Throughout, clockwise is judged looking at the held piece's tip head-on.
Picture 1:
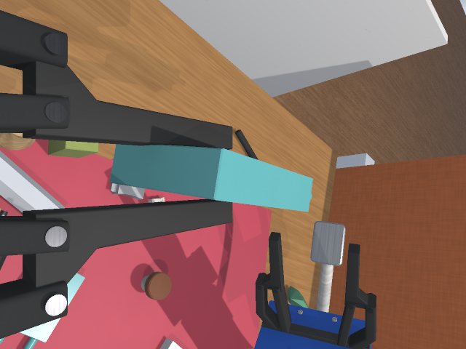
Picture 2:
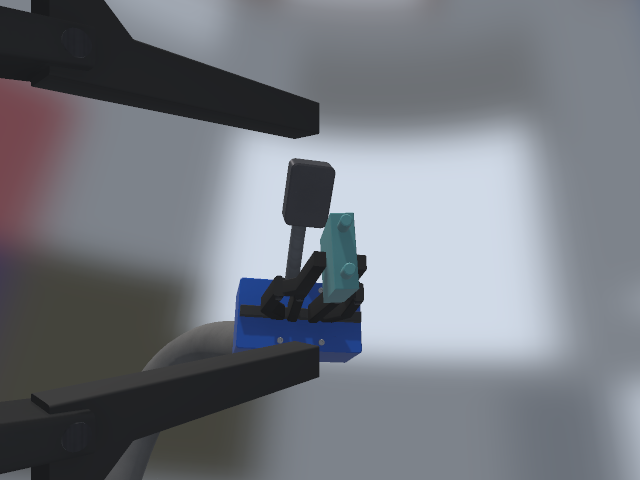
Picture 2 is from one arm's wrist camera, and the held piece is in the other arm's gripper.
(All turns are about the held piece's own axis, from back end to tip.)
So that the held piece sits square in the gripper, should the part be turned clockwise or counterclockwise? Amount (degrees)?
clockwise, 5 degrees
